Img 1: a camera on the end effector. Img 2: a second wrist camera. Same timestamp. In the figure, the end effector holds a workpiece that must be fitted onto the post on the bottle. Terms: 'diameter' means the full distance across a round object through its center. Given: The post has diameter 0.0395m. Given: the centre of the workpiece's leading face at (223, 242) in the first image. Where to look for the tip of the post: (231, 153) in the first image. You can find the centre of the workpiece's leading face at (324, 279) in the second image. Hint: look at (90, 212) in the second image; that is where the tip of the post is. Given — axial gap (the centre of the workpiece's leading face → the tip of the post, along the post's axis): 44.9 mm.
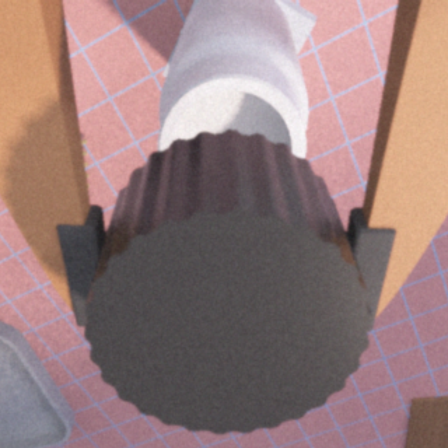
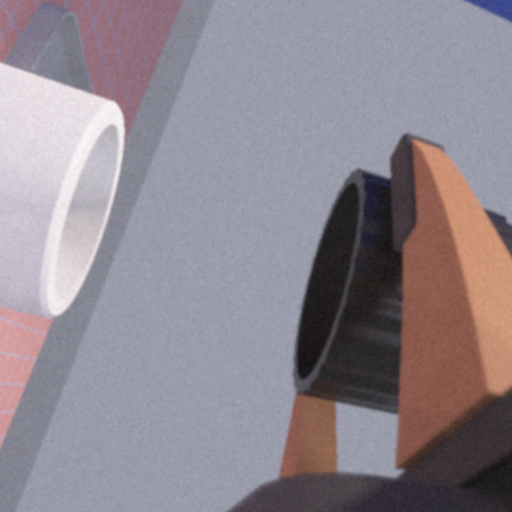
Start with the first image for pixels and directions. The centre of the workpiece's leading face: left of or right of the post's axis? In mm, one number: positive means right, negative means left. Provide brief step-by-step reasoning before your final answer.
Leading end at (223, 242), post at (231, 153)
Gap along the axis ≈ 44.9 mm
Pushed straight on, it lands at (229, 154)
Its miss has a component of 2.0 px left
Scale that way ≈ 3.76 px/mm
Offset = 2.0 / 3.76 = 0.5 mm
So: -0.5
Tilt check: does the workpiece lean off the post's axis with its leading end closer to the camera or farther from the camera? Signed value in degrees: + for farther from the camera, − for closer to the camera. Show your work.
Leading end at (223, 242)
30 mm back along its center line: (227, 335)
If it were straight, that would be at (218, 337)
The difference has a component of 2.9 px closer to the camera
At about 4.59 px/mm, that's 2.9 / 4.59 = 0.6 mm
Its back end leans asin(0.6 / 30) = 1° that way, so its leading end points farther from the camera
So: +1
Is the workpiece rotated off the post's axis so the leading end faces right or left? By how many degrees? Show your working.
Leading end at (223, 242)
30 mm back along its center line: (227, 335)
If it were straight, that would be at (218, 337)
The difference has a component of 8.9 px right
At about 6.04 px/mm, that's 8.9 / 6.04 = 1.5 mm
Its back end leans asin(1.5 / 30) = 3° that way, so its leading end points left
So: 3° left
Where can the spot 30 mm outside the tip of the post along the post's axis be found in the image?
(228, 207)
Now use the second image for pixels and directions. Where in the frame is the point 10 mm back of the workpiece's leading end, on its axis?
(370, 291)
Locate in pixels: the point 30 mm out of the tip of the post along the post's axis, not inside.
(253, 258)
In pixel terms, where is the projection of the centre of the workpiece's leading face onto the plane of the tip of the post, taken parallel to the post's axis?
(90, 213)
